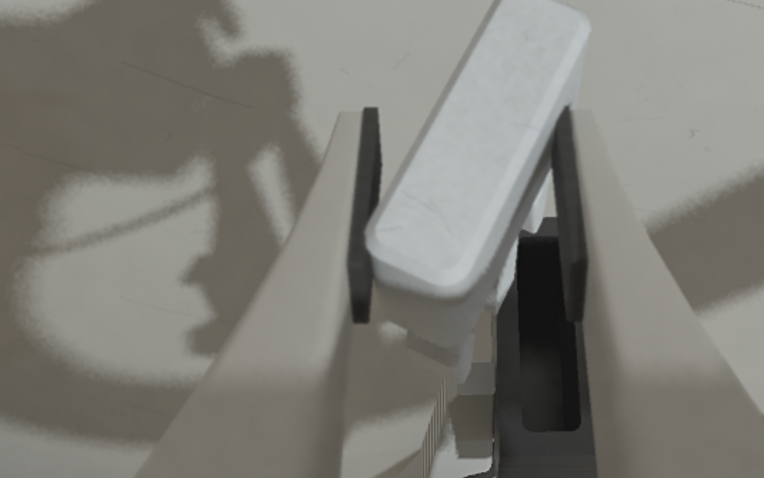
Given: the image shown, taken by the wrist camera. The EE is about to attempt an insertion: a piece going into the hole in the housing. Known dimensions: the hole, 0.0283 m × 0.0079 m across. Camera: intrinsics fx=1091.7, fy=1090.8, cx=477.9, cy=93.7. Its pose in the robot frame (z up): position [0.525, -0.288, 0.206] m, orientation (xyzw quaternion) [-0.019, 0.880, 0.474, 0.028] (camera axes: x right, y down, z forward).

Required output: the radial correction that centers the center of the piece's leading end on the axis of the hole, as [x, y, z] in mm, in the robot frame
[-9.4, 0.0, -0.3]

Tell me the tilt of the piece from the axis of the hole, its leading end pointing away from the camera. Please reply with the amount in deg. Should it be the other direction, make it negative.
4

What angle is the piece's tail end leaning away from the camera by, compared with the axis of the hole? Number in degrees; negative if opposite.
-4

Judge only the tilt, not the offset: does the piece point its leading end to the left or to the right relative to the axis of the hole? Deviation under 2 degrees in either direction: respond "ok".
ok

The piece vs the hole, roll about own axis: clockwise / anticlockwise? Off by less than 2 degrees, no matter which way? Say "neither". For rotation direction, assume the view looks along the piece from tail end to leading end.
Clockwise

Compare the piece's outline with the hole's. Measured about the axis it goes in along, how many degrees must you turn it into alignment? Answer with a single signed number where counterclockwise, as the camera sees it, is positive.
+26 degrees

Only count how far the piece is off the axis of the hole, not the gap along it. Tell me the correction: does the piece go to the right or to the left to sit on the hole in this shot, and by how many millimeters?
To the right, 9.4 millimeters

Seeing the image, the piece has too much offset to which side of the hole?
The left

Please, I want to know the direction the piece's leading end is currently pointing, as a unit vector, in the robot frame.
[0.00, 1.00, -0.07]

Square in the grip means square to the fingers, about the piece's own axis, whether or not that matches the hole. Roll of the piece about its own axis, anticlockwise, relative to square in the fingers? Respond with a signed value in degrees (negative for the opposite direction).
-26

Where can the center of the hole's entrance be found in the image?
(547, 329)

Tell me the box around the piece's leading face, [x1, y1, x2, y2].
[411, 196, 543, 385]

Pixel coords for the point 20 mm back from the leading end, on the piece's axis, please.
(481, 227)

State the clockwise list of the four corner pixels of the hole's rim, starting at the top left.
(515, 236), (569, 236), (581, 431), (522, 432)

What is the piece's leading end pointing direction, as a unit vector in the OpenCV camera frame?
[-0.01, 0.49, 0.87]

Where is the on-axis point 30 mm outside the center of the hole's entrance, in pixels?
(562, 235)

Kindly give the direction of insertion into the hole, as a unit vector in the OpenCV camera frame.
[-0.01, 0.54, 0.84]

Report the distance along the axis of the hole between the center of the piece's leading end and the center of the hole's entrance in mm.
14.2 mm

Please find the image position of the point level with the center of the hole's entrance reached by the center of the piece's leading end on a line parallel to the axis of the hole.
(479, 326)

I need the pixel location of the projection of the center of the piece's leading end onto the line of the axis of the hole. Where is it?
(553, 289)
